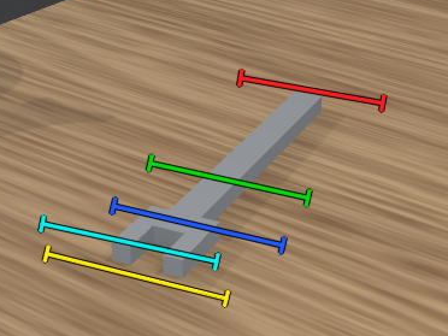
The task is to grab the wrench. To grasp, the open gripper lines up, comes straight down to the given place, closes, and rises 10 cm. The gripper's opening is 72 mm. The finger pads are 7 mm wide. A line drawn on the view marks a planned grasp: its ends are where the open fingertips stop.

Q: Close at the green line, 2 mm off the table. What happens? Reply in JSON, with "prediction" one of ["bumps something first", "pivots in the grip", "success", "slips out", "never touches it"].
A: {"prediction": "success"}
